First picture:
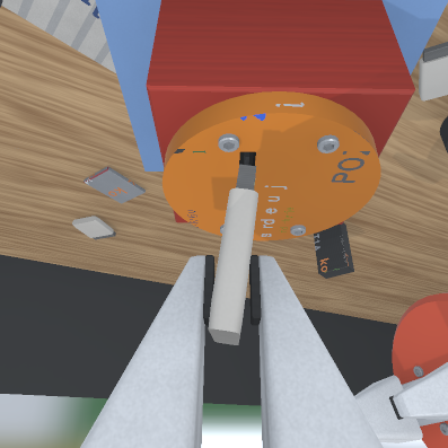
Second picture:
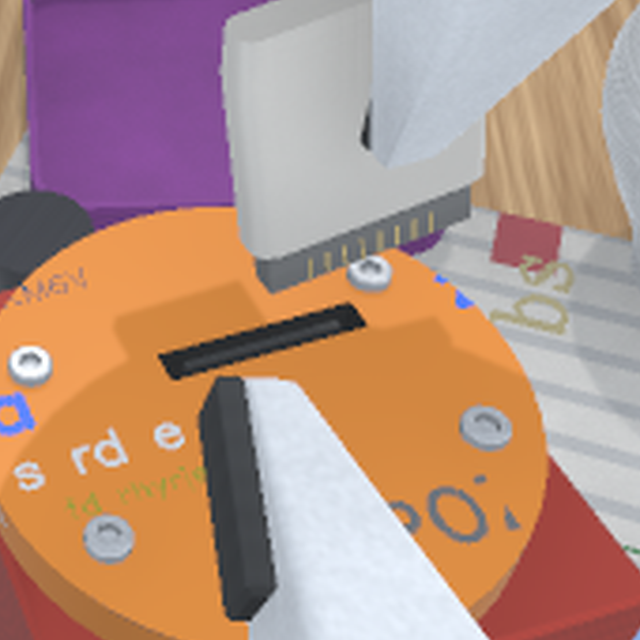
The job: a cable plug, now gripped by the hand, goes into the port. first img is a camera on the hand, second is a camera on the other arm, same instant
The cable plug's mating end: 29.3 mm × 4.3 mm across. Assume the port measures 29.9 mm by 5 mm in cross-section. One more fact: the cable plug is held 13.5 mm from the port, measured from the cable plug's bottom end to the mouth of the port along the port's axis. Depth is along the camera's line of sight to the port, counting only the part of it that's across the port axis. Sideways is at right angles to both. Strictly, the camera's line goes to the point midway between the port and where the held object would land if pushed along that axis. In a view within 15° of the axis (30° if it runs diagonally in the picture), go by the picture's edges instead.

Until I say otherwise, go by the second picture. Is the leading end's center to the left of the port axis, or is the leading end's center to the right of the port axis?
right
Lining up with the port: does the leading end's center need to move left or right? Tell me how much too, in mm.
left, 10.3 mm
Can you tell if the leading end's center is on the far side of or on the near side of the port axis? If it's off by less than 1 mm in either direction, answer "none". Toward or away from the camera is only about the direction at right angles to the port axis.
far side
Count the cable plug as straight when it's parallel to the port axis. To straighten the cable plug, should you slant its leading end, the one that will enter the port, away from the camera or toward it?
away
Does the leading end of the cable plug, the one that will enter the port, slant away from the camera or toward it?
toward
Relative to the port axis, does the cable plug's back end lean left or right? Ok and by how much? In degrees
left, 11°
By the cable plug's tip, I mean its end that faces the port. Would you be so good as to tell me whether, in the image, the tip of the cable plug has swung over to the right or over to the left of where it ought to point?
It has swung 11° over to the right.
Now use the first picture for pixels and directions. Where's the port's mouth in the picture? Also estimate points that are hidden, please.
[245, 181]
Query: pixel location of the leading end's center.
[246, 191]
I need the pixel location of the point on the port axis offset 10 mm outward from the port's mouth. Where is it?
[246, 205]
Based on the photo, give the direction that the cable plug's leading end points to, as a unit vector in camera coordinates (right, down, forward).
[0.14, -0.90, 0.41]
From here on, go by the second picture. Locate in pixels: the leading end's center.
[362, 248]
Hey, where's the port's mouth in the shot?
[263, 340]
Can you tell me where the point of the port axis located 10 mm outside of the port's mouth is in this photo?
[271, 293]
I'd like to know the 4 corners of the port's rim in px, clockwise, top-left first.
[157, 355], [351, 301], [368, 326], [171, 381]
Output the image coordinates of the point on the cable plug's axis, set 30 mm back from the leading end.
[356, 66]
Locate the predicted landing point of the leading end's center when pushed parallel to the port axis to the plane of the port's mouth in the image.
[346, 313]
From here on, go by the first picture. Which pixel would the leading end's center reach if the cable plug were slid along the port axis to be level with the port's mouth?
[245, 155]
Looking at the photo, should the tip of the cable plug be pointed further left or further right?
It should be pointed further left.
